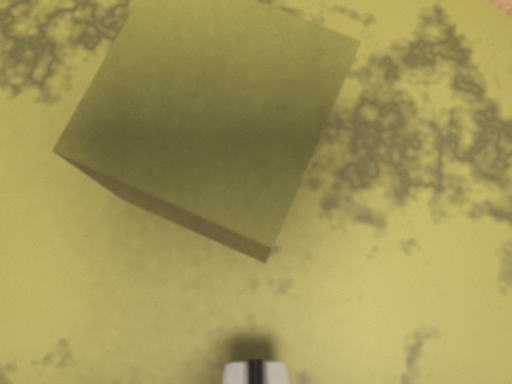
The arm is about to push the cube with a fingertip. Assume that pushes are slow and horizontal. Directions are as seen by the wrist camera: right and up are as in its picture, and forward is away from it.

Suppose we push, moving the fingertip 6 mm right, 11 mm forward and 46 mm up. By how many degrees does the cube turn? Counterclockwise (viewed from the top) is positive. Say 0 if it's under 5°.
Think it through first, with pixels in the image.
The push goes from (255, 374) to (282, 145).
In the image, it goes mostly up.
The center of mass is at (220, 134). Projected to the push's height, it's at (223, 148).
The push's line passes right of the center of mass.
Pushing up, right of the center of mass, turns it counterclockwise.
Answer: 37

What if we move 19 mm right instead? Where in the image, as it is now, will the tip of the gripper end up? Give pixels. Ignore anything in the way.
(349, 374)
